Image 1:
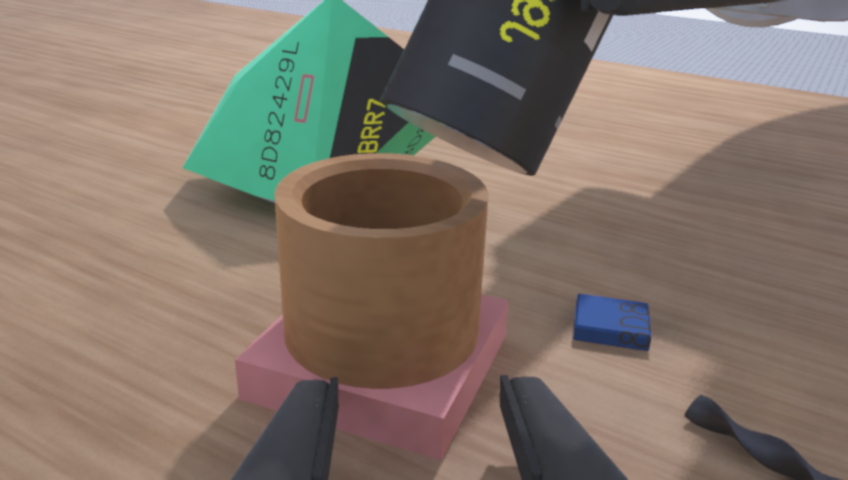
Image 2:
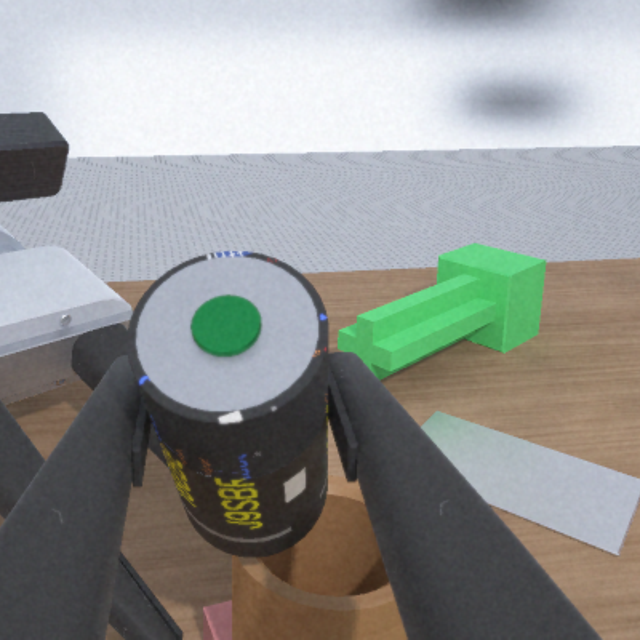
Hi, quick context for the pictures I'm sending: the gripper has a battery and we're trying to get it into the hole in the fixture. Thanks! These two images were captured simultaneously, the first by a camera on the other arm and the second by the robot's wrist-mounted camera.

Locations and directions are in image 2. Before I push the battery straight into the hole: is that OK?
Not yet. Swing the battery's rear end 2° right and 33° away from the camera, pivoting on its lower end. Shift the battery 17.4 mm right and 3.1 mm away from the camera. Then slide it straight in.

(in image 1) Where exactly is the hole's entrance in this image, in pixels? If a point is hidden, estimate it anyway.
(382, 190)

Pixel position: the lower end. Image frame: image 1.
(456, 140)

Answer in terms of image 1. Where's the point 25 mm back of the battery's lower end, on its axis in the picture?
(513, 21)

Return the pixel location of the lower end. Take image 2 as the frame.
(253, 480)

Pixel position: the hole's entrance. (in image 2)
(329, 533)

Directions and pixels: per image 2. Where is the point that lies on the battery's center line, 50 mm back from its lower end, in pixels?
(233, 362)

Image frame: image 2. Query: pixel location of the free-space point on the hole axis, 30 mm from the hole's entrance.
(333, 416)

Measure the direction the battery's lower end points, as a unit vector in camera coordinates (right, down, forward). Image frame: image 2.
[0.09, 0.68, 0.72]

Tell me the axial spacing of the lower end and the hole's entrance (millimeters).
15.1 mm

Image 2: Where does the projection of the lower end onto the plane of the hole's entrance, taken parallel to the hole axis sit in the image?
(253, 538)

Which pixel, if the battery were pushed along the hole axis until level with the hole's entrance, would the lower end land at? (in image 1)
(452, 211)
